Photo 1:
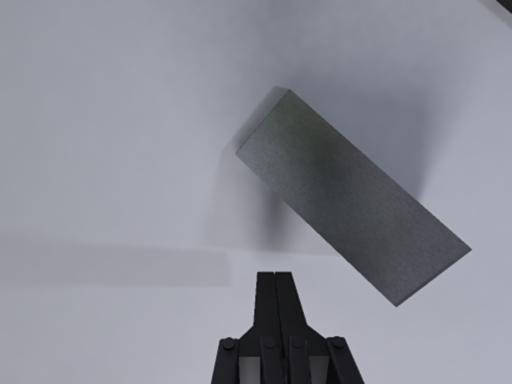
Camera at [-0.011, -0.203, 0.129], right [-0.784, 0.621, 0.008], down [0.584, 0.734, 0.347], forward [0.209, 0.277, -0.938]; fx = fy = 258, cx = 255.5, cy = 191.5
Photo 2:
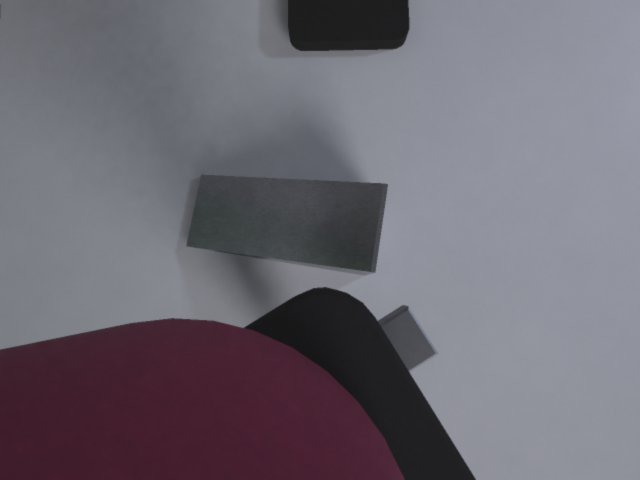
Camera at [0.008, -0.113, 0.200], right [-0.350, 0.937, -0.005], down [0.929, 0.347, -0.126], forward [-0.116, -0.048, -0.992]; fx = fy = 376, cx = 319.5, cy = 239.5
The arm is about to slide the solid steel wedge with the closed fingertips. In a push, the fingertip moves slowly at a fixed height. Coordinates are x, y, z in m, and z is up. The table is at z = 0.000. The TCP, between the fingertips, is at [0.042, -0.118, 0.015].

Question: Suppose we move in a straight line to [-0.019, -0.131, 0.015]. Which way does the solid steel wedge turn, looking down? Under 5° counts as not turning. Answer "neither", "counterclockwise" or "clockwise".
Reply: neither
